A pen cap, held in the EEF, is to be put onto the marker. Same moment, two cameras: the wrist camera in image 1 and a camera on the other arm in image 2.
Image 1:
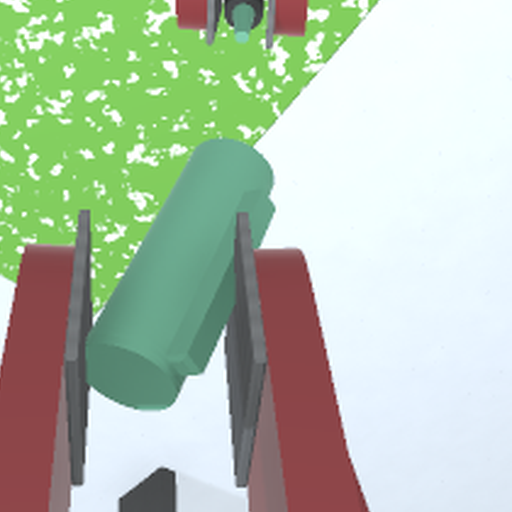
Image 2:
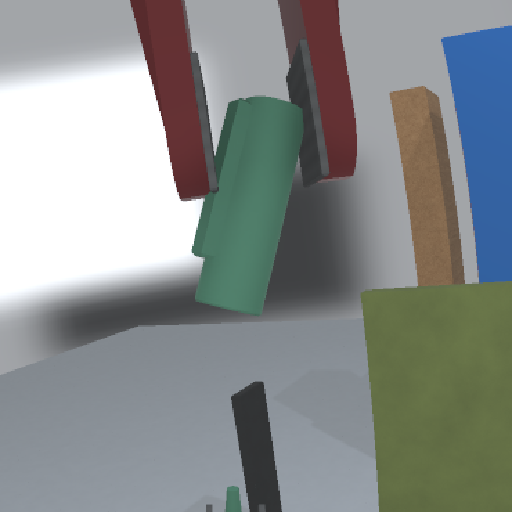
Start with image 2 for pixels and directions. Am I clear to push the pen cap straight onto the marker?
Not yet. Swing the pen cap's back end 15° to the left and 6° nearer to the camera, pivoting on its leading end. Shift the pen cap 0.21 cm nearer to the camera. Then push it straight on.
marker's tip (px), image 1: (241, 37)
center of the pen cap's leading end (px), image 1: (232, 170)
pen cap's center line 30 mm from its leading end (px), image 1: (133, 362)
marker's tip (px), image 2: (232, 488)
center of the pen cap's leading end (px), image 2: (227, 308)
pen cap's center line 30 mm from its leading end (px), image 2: (272, 122)
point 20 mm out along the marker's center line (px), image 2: (230, 369)
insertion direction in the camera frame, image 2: [0.03, 0.99, 0.13]
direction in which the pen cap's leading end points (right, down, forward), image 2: [-0.23, 0.97, 0.02]
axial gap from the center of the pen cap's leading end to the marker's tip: 2.90 cm
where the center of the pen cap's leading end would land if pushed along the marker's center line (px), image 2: (231, 482)
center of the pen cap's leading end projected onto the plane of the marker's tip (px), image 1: (242, 50)
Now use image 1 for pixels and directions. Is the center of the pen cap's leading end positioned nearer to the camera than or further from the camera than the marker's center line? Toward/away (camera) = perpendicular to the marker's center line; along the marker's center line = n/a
further
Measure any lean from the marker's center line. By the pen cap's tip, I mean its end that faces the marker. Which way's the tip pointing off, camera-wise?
Toward the camera.
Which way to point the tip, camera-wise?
Away from the camera.
